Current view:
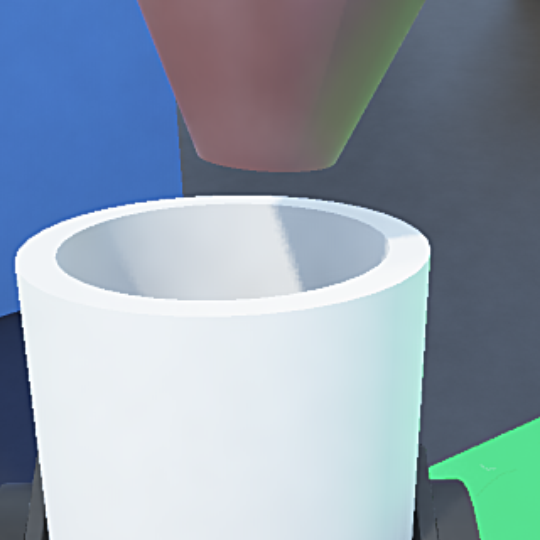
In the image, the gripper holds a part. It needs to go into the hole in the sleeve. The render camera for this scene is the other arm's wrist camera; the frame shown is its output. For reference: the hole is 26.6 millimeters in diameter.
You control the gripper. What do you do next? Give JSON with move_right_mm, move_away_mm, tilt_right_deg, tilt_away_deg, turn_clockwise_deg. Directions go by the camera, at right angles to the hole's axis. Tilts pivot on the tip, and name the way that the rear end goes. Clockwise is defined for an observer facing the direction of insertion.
{"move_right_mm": -3.6, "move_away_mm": 0.4, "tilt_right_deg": -4, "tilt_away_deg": 0, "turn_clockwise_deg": 0}
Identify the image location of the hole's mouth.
[222, 245]
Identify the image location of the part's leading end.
[266, 156]
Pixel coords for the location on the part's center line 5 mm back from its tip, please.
[271, 88]
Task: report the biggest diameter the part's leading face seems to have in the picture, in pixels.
138
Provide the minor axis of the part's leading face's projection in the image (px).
28
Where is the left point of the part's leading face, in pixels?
[197, 152]
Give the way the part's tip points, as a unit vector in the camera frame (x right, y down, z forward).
[-0.05, 0.90, 0.44]
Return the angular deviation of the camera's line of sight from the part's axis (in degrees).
78.7
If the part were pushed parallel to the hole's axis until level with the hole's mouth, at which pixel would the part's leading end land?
[267, 245]
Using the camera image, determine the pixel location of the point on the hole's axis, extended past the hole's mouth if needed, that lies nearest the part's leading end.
[219, 156]
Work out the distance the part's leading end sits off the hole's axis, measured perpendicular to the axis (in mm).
4
